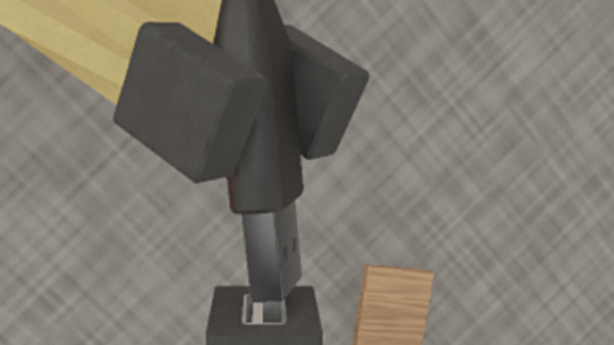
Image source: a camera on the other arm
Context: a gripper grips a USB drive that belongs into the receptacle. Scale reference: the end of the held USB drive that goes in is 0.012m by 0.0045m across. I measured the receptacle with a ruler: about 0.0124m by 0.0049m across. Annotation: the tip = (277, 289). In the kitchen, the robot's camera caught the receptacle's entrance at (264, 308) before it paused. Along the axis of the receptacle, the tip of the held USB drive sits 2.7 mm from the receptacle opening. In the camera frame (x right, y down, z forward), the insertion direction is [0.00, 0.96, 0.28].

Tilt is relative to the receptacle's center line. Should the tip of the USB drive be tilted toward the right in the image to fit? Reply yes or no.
no
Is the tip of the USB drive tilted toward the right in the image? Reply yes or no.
yes
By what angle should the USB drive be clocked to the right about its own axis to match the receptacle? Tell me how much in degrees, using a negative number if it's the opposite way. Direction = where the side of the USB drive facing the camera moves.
+14.5
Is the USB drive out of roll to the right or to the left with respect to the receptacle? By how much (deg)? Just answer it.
14.5 degrees left
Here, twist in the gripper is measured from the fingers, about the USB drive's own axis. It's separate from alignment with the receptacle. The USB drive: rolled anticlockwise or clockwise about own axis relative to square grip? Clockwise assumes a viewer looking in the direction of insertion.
anticlockwise
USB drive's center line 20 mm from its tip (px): (263, 142)
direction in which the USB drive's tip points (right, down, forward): [0.10, 0.96, 0.25]
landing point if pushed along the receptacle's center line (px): (277, 308)
